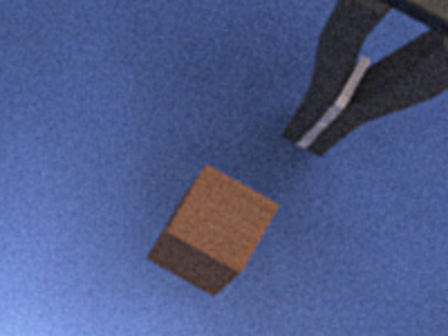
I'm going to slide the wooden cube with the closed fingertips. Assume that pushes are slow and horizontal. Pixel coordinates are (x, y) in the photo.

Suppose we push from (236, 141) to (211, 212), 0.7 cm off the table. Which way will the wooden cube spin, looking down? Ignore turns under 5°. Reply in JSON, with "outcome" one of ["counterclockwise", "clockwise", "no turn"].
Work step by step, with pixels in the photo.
In the photo, it goes mostly down.
The center of mass is at (210, 232). Projected to the push's height, it's at (203, 239).
The push's line passes through the center of mass.
Pushing down, through the center of mass, slides it with almost no turn.
Answer: {"outcome": "no turn"}
